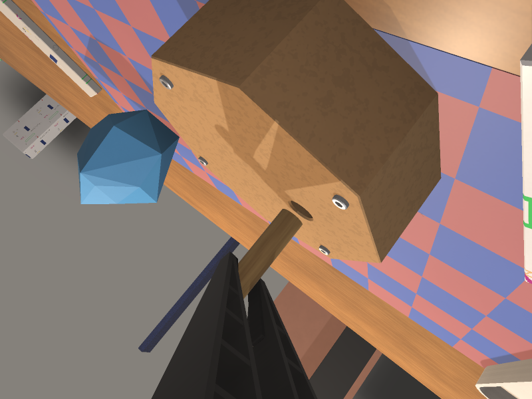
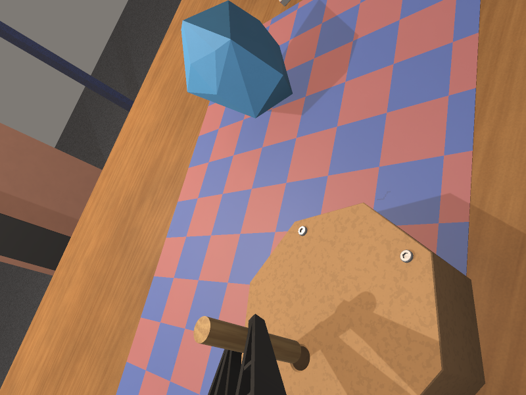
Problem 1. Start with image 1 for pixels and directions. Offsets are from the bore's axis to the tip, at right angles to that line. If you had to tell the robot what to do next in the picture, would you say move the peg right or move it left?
I'd say move it right.
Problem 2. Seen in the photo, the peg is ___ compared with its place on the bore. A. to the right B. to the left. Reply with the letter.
B
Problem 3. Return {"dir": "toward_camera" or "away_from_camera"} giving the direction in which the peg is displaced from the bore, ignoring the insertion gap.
{"dir": "away_from_camera"}
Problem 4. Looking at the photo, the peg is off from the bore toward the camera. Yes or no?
No
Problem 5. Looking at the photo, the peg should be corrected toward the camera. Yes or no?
Yes
